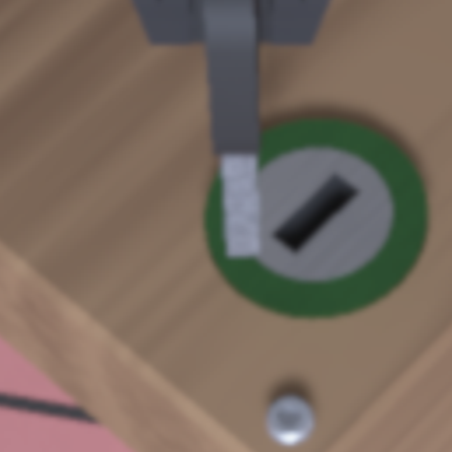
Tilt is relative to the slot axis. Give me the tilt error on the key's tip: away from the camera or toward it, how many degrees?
Toward the camera, 7°
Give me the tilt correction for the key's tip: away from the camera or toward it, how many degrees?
Away from the camera, 7°
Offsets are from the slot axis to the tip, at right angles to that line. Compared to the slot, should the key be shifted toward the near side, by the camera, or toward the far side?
Toward the far side, 7.0 mm.
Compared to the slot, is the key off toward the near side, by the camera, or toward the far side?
Toward the near side, 7.0 mm.
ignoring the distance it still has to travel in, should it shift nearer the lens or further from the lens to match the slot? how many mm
further from the lens, 7.0 mm
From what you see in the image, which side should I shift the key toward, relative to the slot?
The right
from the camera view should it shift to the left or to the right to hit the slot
to the right
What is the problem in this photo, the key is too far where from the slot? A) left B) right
A
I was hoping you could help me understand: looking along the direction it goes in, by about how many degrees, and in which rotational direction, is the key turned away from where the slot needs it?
44° counterclockwise
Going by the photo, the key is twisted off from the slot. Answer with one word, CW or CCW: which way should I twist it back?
CW
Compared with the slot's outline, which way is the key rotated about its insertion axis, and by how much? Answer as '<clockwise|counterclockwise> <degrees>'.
counterclockwise 44
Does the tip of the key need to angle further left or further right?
Further right
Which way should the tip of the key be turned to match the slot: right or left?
Right
